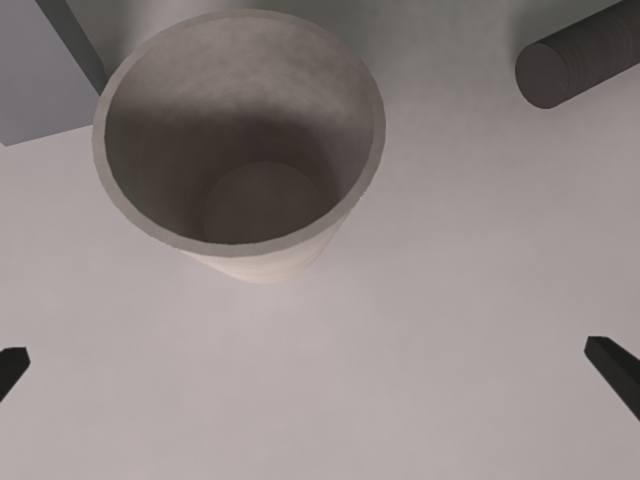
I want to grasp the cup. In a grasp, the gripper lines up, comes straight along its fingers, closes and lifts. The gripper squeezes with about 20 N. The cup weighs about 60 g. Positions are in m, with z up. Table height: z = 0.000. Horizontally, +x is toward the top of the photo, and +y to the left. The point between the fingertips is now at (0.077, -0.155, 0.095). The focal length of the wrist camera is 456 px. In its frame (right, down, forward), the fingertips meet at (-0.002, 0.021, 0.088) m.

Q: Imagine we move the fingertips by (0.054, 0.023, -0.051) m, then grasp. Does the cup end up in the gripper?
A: Yes.

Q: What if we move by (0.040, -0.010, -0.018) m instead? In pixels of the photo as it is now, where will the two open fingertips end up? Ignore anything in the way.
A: (144, 205) and (555, 200)

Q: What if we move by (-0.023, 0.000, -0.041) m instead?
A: (101, 465) and (515, 455)

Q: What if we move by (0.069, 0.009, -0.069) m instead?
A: (148, 191) and (426, 188)
